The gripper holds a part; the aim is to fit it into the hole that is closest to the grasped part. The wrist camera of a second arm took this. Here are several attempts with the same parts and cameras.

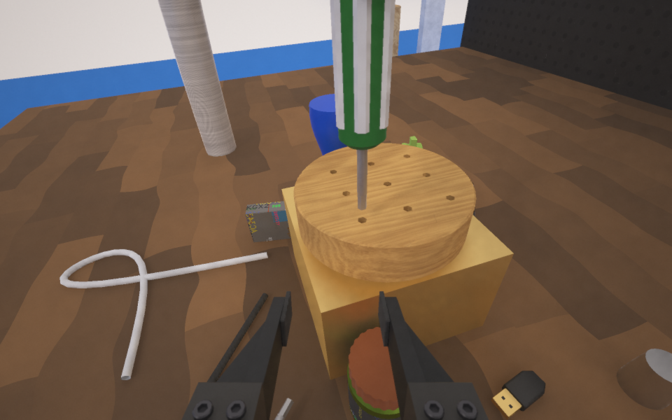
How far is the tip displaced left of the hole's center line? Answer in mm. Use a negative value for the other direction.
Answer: 0.1
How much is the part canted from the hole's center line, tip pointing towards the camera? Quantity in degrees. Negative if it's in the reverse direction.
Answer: 0
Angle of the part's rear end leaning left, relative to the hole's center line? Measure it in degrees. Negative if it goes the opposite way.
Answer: 0
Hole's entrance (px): [362, 220]
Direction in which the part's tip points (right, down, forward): [0.05, 0.79, 0.62]

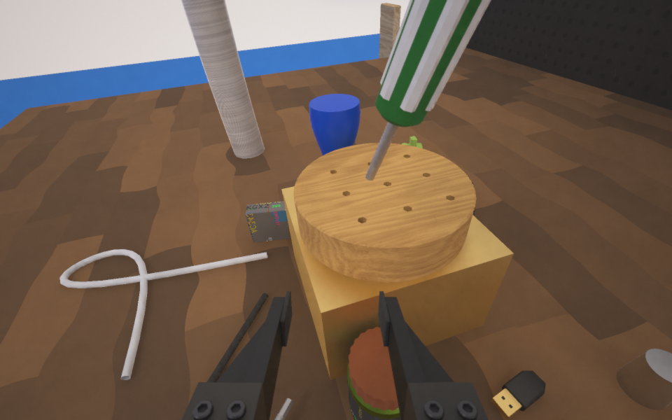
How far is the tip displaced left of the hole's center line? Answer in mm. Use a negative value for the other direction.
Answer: -3.7
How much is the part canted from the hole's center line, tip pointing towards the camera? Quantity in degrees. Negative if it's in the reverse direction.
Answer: -11
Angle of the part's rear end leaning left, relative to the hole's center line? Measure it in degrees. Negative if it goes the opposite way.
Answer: -17
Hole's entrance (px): [362, 220]
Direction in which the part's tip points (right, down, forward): [-0.22, 0.62, 0.75]

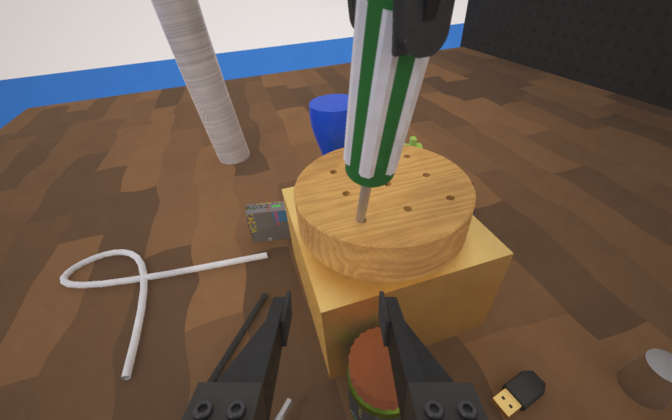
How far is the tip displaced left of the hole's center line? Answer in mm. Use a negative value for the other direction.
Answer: 1.2
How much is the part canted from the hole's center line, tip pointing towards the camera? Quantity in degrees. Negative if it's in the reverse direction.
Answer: -16
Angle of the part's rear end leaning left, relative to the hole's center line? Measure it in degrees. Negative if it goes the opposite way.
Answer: -6
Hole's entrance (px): [362, 220]
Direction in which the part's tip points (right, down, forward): [-0.04, 0.58, 0.82]

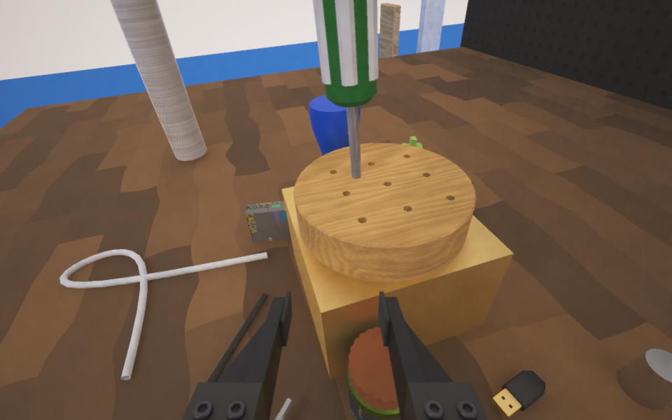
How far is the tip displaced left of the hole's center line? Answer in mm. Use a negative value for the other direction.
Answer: 2.8
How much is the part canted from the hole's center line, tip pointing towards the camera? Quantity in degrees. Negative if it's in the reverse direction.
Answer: 0
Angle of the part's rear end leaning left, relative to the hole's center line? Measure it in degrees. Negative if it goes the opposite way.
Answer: 2
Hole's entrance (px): [362, 220]
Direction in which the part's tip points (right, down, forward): [0.10, 0.79, 0.61]
